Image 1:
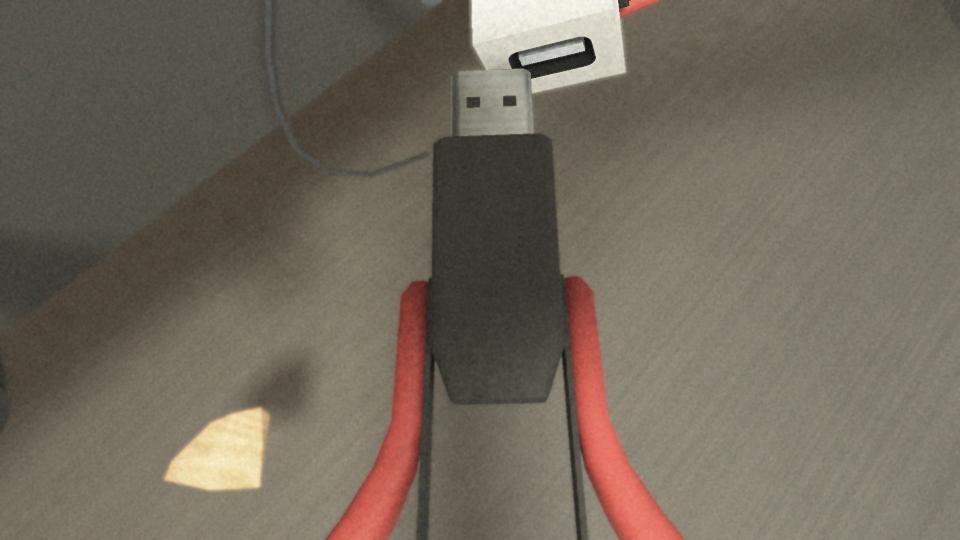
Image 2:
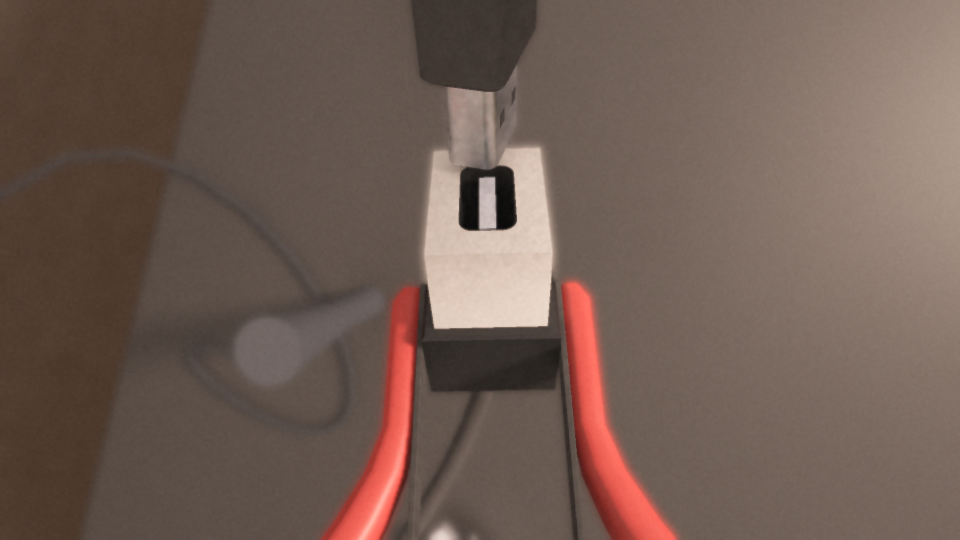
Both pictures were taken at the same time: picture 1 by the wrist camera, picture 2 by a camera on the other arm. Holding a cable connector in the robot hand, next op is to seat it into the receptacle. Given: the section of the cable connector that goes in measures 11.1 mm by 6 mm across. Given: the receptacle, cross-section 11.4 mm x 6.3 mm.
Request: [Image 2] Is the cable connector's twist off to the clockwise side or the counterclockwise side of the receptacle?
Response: clockwise
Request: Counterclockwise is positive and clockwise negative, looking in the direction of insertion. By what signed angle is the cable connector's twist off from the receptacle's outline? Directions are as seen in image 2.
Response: -17°
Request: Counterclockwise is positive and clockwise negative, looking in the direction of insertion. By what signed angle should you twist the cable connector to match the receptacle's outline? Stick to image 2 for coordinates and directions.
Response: +17°
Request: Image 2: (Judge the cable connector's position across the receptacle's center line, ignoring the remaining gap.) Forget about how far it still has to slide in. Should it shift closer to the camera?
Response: Yes
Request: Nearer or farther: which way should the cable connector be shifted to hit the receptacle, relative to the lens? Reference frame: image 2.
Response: Nearer
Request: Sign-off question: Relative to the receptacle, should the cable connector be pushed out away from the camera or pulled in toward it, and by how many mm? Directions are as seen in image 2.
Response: In toward the camera, 9 mm
